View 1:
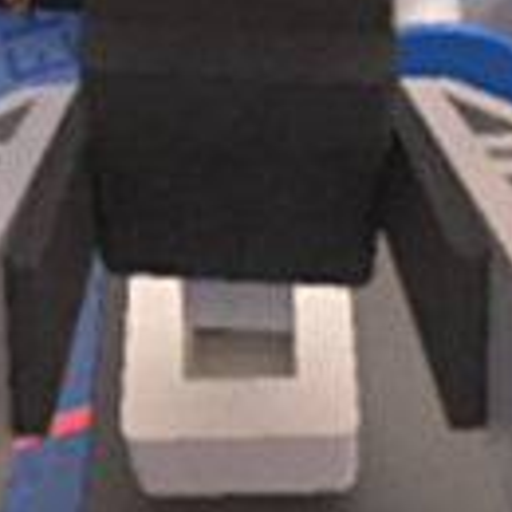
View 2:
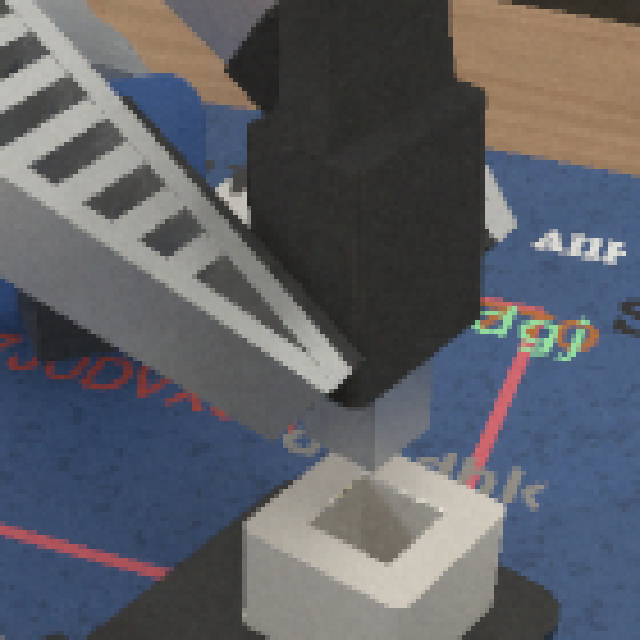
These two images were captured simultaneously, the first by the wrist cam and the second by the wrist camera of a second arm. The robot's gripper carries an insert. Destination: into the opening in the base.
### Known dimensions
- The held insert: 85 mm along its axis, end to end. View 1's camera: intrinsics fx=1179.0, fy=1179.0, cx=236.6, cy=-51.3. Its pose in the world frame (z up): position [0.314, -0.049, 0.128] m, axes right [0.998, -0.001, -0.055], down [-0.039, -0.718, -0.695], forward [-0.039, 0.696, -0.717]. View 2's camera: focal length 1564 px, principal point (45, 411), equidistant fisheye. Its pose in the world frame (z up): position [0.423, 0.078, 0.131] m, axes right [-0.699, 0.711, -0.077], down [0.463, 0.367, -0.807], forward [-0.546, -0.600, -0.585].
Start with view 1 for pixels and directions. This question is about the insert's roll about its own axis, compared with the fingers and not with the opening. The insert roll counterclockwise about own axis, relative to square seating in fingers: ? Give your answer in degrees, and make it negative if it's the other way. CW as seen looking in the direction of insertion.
-4.4

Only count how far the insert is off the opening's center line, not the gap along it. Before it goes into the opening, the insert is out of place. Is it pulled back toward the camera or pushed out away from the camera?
Pulled back

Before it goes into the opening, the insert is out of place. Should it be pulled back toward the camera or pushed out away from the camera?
Pushed out

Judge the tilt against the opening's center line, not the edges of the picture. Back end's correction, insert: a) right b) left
b

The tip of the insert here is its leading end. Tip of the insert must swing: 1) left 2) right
2
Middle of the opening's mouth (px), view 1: (239, 324)
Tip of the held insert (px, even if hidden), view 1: (240, 280)
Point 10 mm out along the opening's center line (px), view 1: (233, 274)
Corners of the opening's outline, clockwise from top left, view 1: (184, 274), (293, 271), (297, 377), (181, 380)
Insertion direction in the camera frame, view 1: [0.06, 0.69, 0.72]
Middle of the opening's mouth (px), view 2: (376, 517)
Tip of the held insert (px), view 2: (366, 433)
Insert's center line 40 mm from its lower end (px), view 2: (368, 101)
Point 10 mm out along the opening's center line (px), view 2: (381, 446)
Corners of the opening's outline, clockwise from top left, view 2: (307, 522), (364, 474), (444, 512), (388, 564)
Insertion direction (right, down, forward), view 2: [0.08, 0.81, 0.59]
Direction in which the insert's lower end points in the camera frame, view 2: [0.11, 0.78, 0.61]
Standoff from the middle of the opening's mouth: 0.0115 m
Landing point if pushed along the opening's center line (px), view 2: (361, 515)
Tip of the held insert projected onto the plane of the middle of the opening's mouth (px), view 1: (247, 338)
